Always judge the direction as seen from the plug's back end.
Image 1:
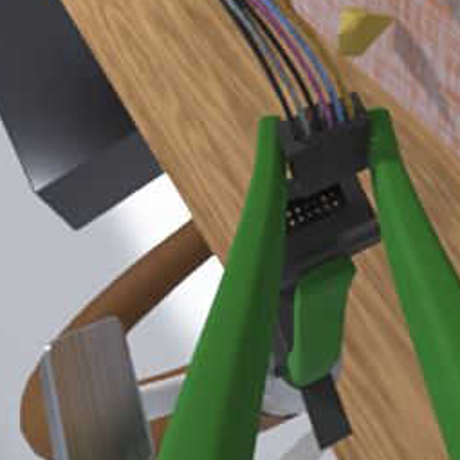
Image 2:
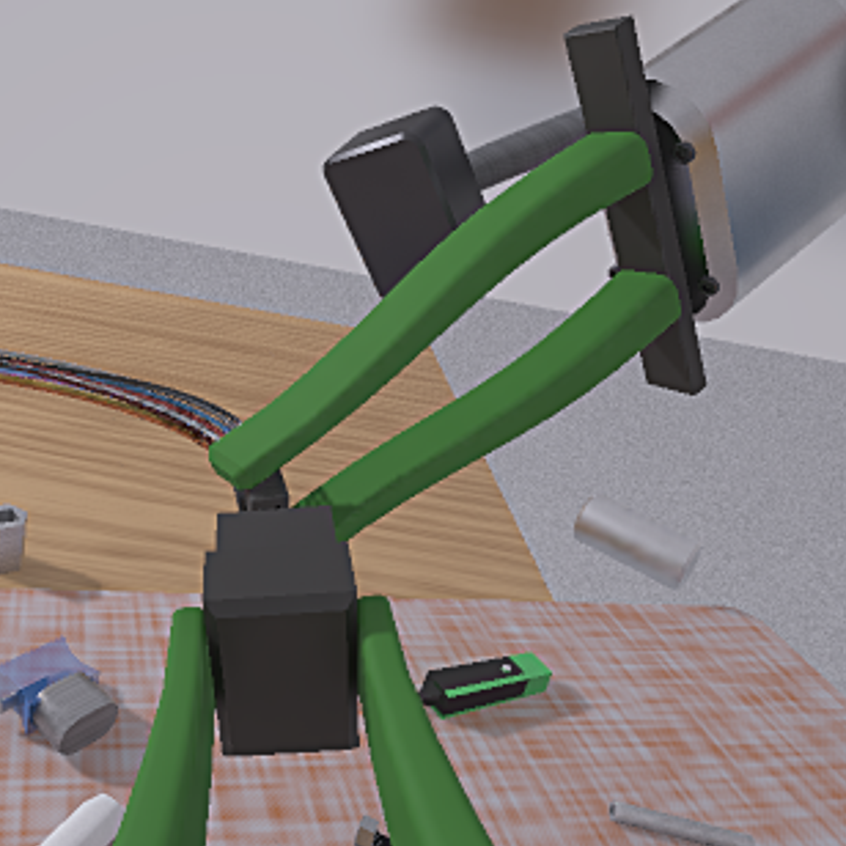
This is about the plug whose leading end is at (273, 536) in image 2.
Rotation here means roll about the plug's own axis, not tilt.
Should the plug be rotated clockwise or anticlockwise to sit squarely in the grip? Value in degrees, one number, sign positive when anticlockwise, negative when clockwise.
-20
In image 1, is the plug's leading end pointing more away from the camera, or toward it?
Away
